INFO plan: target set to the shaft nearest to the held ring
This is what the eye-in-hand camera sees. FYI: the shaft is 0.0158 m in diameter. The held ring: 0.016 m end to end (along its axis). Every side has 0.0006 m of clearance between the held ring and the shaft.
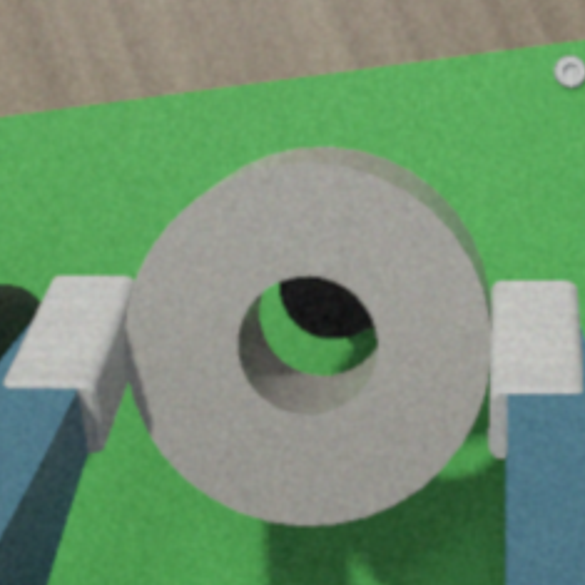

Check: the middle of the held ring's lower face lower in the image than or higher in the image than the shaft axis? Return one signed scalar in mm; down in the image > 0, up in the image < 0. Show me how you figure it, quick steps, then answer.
Leading end at [324, 312], shaft at [334, 283]
Gap along the axis ≈ 10.9 mm
Pushed straight on, it lands at [334, 310]
Its miss has a component of 27.6 px down in the image
Scale that way ≈ 7.25 px/mm
Offset = 27.6 / 7.25 = 3.8 mm
So: 3.8
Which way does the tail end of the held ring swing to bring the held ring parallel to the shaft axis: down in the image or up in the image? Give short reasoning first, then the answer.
Leading end at [324, 312]
10 mm back along its center line: [314, 332]
If it were straight, that would be at [314, 314]
The difference has a component of 17.7 px down in the image
At about 8.19 px/mm, that's 17.7 / 8.19 = 2.2 mm
Its tail end leans asin(2.2 / 10) = 13° that way, so its leading end points up in the image
So: Up
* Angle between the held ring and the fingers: 25°
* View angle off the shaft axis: 7°
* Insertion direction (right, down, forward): [0.00, 0.17, 0.99]
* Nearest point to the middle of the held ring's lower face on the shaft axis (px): [324, 283]
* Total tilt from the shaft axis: 12°
